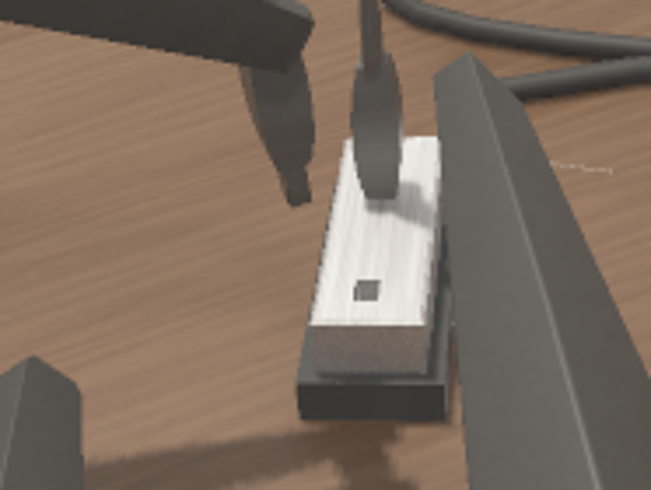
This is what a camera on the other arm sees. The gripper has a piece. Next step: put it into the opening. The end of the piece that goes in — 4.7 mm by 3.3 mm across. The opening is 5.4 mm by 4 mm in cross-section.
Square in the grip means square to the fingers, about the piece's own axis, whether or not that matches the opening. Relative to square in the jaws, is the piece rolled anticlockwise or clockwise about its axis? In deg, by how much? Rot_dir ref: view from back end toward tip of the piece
Can't tell exactly from this view: probably between 2° clockwise and 43° anticlockwise. A closer look or another angle would help.
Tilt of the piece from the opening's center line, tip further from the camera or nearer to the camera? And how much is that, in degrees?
0°
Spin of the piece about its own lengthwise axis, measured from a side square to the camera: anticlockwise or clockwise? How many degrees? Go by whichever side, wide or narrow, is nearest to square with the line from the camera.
Hard to tell from this view: somewhere between 5° anticlockwise and 51° anticlockwise. I'd look again from closer, or from another side.
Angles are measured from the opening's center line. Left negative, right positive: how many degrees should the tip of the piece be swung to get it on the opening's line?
-4°
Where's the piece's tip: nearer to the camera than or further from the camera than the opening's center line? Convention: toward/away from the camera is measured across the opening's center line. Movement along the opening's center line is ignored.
Nearer
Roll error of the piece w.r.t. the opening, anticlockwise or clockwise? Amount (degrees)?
Hard to tell from this view: somewhere between 11° clockwise and 34° anticlockwise. I'd look again from closer, or from another side.
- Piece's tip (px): [297, 197]
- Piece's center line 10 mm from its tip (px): [285, 138]
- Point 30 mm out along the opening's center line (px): [353, 121]
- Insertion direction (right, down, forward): [0.12, 0.79, 0.60]
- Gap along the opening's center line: 21.8 mm
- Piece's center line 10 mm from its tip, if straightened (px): [291, 137]
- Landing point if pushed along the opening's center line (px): [310, 318]
